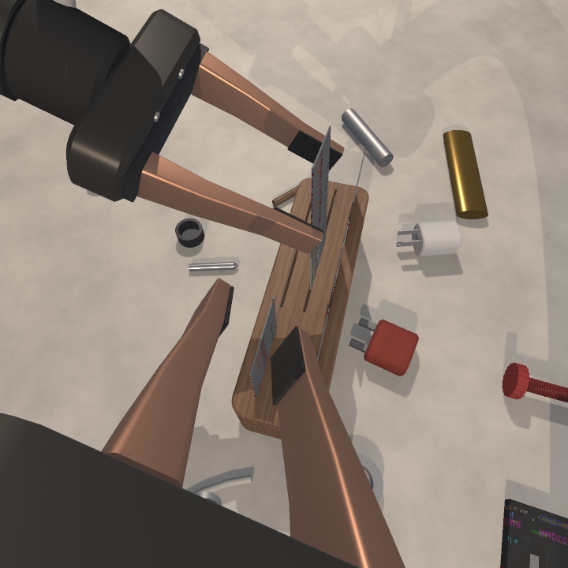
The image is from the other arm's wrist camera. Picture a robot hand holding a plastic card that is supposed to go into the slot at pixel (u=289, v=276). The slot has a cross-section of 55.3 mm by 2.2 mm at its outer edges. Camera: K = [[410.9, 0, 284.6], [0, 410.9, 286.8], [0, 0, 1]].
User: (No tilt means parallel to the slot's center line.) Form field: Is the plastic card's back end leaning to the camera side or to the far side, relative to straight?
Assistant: The back end leans 18° to the far side.

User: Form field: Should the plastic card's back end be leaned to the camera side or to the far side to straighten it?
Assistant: The back end should be leaned 18° to the camera side.

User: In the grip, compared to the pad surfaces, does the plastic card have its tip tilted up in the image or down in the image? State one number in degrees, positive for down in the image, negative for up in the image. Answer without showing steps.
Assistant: 17

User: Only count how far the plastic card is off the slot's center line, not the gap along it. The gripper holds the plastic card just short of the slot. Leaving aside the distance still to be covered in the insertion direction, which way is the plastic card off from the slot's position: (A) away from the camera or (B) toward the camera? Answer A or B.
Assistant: B

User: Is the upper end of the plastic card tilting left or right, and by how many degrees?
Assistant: Left, 3 degrees
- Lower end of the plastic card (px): [318, 263]
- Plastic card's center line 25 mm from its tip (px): [319, 234]
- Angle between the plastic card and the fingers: 61°
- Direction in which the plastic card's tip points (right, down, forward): [0.03, 0.72, 0.69]
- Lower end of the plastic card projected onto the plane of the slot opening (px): [314, 292]
